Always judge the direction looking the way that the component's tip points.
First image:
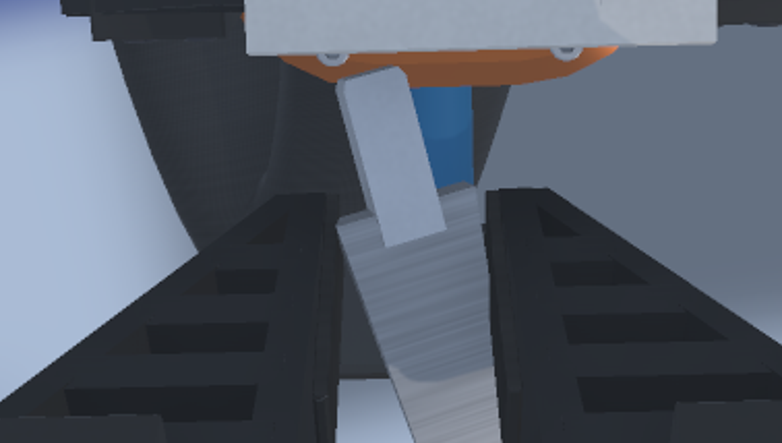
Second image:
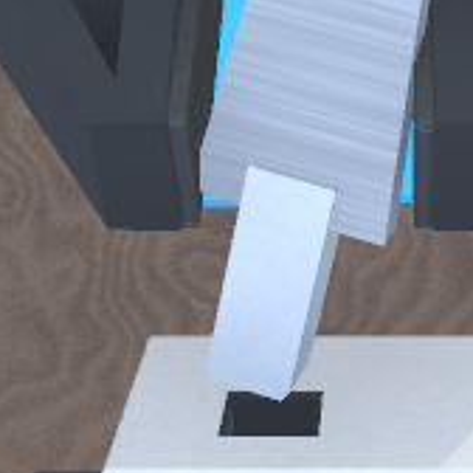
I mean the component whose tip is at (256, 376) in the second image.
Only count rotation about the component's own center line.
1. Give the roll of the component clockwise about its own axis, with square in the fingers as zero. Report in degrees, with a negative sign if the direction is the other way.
11
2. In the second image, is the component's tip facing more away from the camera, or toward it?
away
